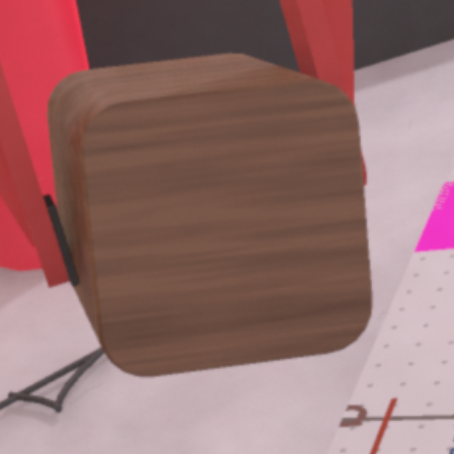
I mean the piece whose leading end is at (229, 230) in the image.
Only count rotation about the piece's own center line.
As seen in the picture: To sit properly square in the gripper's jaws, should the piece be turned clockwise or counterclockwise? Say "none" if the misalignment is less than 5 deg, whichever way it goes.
counterclockwise

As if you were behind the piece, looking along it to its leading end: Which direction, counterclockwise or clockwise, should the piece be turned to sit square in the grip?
clockwise

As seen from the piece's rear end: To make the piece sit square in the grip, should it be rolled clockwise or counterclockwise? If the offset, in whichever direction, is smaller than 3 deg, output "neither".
clockwise

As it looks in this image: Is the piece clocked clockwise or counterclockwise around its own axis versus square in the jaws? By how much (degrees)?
11.2 deg clockwise

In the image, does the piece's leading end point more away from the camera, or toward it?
toward
